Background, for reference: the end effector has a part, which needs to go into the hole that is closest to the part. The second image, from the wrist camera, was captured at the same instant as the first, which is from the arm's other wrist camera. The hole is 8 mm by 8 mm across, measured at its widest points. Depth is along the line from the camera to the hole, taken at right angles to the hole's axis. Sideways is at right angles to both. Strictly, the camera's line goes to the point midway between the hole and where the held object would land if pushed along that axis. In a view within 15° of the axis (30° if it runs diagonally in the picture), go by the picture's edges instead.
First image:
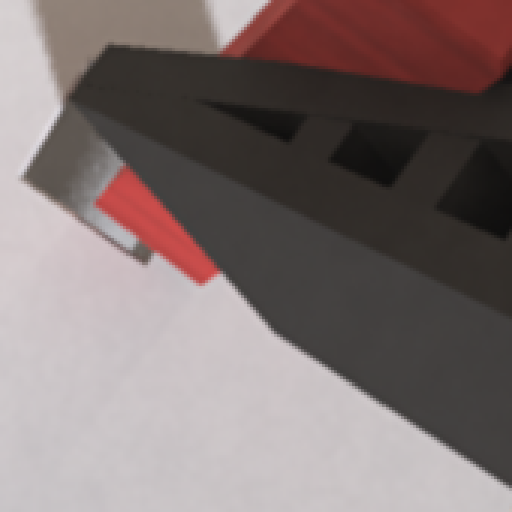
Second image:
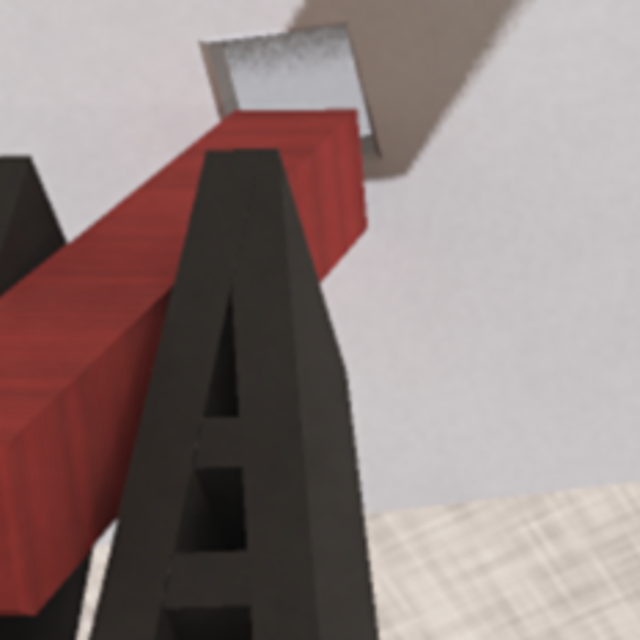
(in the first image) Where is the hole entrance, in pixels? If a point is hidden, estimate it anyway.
(118, 157)
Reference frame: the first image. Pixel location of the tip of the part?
(182, 197)
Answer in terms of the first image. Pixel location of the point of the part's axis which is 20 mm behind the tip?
(267, 123)
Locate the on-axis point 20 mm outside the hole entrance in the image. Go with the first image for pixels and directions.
(262, 105)
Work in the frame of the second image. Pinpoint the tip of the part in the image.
(303, 167)
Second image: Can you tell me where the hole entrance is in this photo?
(291, 100)
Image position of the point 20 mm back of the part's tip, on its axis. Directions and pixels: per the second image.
(196, 271)
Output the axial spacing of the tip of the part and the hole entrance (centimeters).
0.09
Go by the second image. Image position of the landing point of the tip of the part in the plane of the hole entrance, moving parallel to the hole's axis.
(306, 161)
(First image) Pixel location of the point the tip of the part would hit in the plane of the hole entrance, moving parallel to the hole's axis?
(176, 198)
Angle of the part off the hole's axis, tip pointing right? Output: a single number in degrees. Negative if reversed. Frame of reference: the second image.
8
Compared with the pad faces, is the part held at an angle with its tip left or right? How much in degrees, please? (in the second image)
3 degrees right
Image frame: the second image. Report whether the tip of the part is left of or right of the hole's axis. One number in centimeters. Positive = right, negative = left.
0.23
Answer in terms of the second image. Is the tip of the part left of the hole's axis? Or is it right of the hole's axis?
Right
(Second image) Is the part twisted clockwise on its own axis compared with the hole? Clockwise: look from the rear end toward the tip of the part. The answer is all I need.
Yes
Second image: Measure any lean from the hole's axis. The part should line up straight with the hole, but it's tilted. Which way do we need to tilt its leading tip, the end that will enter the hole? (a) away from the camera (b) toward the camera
b
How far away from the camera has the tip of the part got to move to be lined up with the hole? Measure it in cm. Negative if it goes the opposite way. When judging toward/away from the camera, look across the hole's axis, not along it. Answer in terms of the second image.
-0.32
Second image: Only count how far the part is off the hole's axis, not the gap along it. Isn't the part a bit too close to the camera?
No
